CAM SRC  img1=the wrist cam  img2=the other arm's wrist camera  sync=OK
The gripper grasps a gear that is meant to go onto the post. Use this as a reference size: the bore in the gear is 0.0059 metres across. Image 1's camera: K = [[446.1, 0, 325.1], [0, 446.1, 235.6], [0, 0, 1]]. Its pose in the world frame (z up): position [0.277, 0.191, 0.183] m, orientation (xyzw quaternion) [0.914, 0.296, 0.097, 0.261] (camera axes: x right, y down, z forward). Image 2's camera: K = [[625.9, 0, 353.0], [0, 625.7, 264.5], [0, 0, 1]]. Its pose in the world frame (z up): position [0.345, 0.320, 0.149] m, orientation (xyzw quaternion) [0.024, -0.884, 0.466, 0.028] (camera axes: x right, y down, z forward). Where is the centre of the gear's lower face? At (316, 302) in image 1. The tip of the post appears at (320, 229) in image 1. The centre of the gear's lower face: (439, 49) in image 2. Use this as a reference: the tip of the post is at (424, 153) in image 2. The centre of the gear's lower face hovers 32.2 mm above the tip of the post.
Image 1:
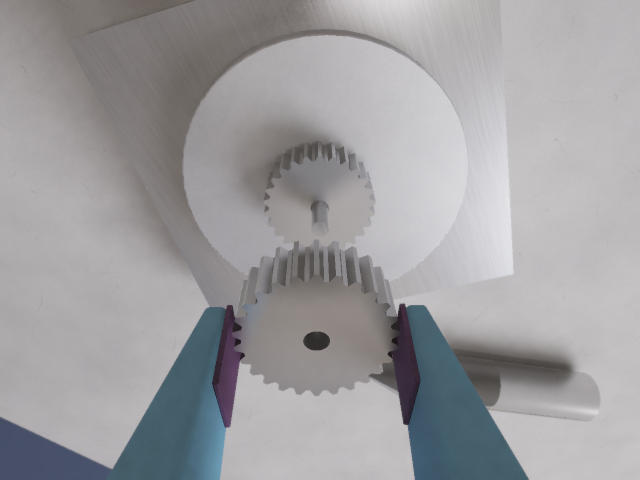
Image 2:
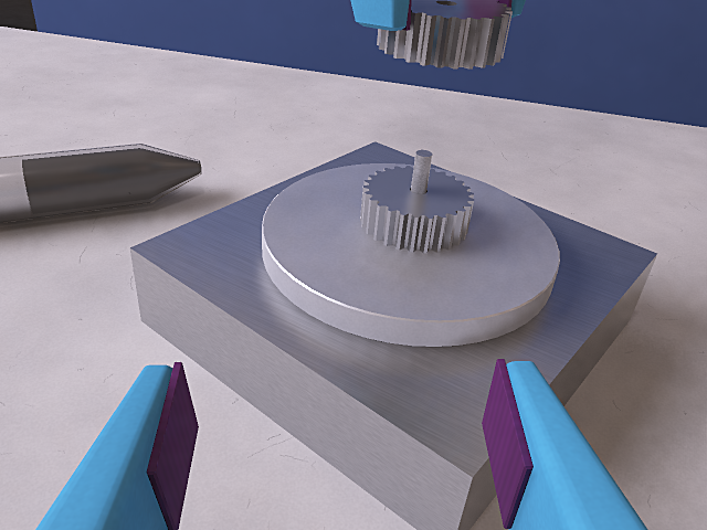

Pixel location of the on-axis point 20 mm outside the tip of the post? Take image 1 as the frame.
(321, 268)

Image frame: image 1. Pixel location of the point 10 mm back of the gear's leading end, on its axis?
(316, 331)

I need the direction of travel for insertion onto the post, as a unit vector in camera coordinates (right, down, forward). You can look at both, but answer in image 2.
[-0.07, 0.82, 0.57]

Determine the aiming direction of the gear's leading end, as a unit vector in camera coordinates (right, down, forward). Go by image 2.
[-0.07, 0.82, 0.57]

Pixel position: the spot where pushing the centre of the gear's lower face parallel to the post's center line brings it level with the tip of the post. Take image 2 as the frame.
(424, 150)

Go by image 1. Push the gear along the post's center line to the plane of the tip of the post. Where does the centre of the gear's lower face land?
(315, 233)

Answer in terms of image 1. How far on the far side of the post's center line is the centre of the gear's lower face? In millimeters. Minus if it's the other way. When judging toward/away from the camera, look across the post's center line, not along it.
1.3

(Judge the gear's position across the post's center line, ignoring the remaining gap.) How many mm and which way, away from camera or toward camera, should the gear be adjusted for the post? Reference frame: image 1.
1.3 mm toward the camera.
